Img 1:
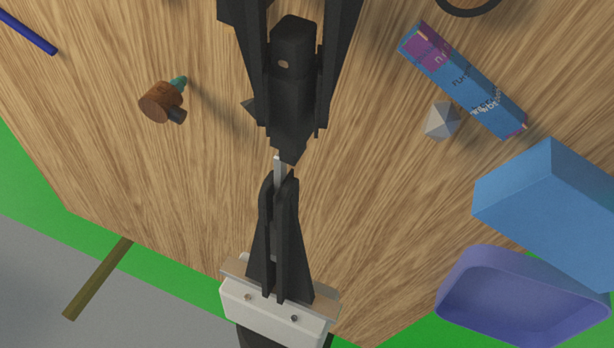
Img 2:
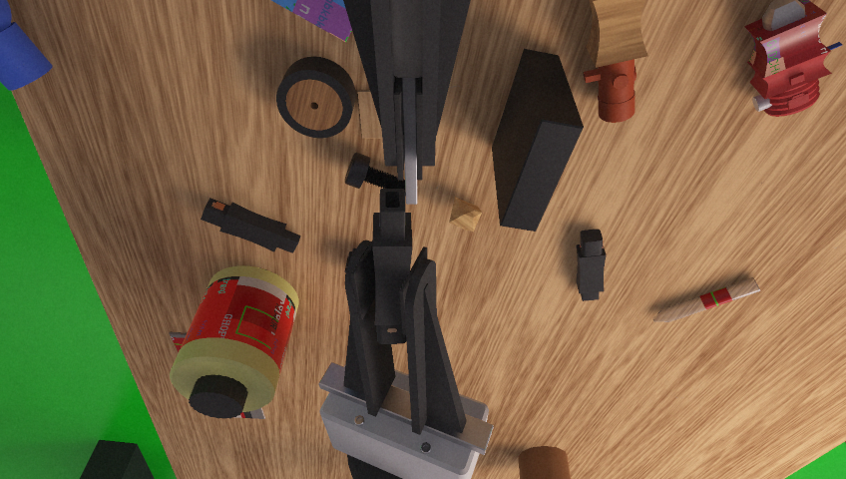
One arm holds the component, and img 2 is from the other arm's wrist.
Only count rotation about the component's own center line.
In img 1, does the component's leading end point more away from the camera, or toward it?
away
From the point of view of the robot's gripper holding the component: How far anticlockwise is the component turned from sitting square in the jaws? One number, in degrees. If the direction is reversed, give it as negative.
-26
